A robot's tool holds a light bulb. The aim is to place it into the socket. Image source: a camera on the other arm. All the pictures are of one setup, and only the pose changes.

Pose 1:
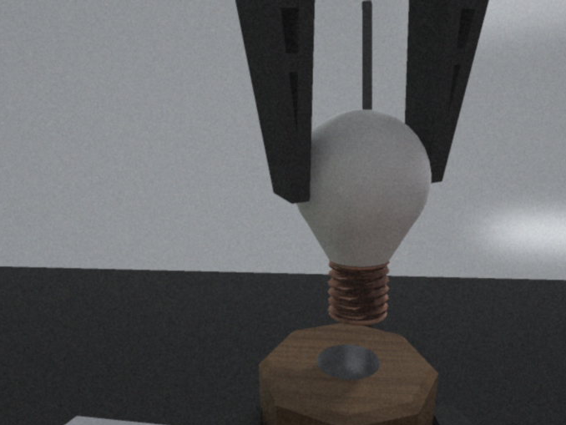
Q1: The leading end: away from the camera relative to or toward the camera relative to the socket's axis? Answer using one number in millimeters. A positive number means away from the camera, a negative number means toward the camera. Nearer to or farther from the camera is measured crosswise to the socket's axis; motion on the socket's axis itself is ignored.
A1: -1.5

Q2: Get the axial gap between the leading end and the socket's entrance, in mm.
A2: 13.9 mm

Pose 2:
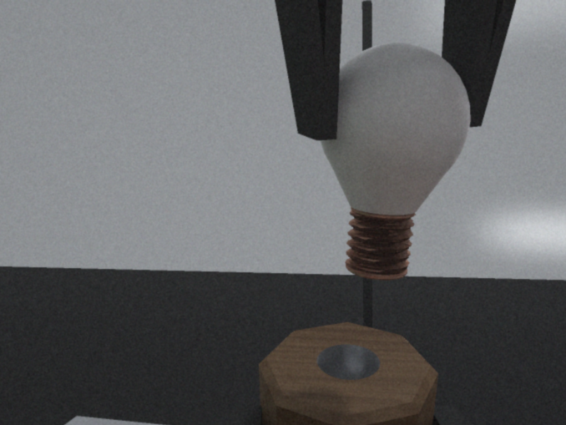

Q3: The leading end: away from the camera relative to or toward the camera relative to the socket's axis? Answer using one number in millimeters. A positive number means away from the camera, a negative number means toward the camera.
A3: -4.6

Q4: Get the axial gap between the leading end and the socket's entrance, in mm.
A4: 26.9 mm

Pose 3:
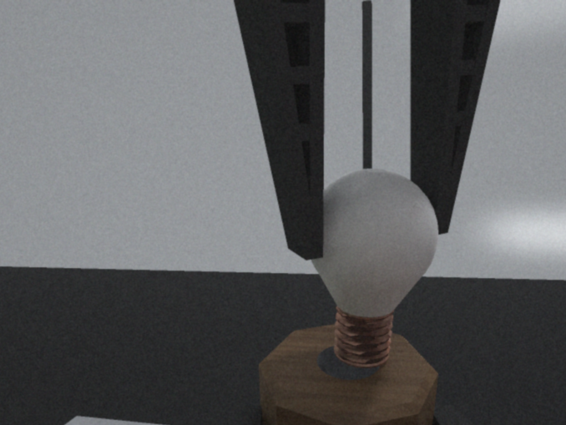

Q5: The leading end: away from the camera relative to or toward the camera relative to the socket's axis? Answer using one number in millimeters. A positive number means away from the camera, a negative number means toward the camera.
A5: 2.3

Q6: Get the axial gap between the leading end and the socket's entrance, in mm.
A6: 0.8 mm

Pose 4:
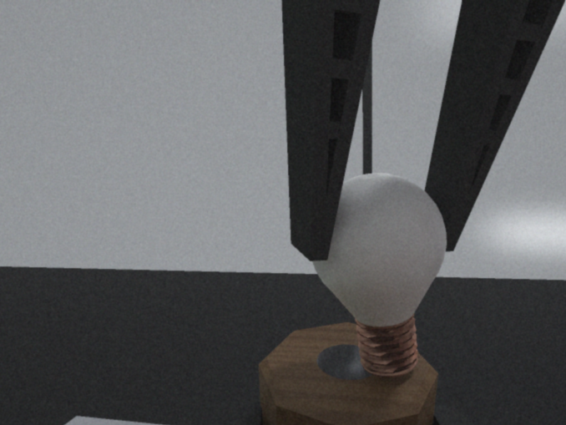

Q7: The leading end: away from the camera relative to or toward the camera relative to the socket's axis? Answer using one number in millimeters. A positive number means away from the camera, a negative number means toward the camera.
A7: -0.6

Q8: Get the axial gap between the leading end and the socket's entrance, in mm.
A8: 1.1 mm

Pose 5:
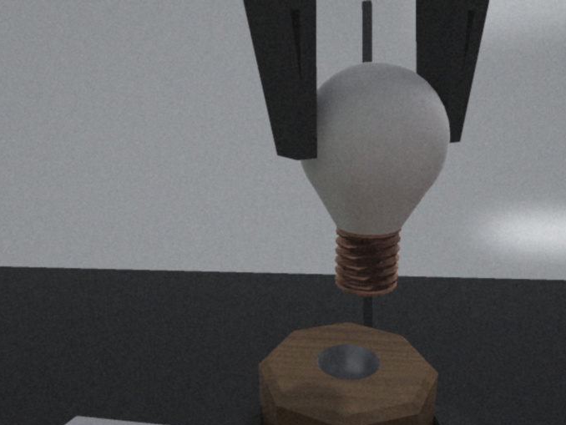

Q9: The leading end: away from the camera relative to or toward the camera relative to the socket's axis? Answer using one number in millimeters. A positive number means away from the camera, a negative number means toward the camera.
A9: -4.4

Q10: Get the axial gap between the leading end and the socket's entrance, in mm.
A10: 23.4 mm

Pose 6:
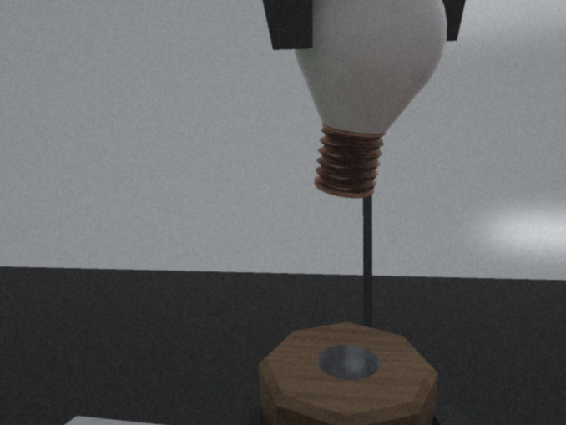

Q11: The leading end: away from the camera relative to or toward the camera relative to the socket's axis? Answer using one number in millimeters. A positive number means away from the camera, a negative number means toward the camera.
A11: 3.3

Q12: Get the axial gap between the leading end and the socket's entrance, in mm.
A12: 42.9 mm

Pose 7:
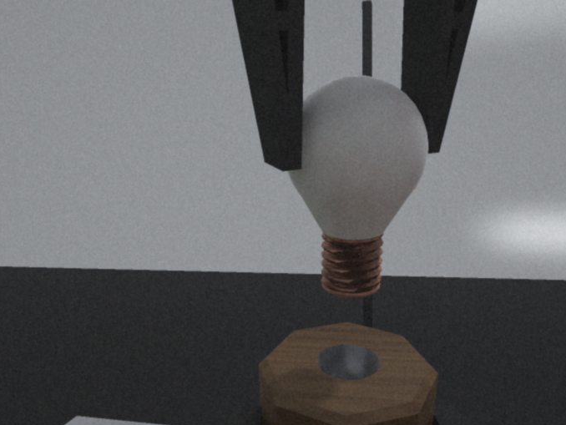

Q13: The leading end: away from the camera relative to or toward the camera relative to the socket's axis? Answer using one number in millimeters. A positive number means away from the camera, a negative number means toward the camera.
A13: 0.0

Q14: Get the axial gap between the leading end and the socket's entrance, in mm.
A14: 20.6 mm

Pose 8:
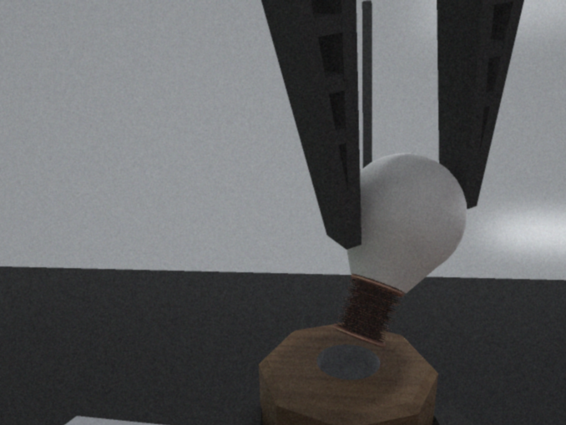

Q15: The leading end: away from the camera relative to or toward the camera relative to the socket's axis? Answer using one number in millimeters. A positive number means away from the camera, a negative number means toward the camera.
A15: -1.2

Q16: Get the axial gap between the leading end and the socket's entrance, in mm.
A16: 7.4 mm
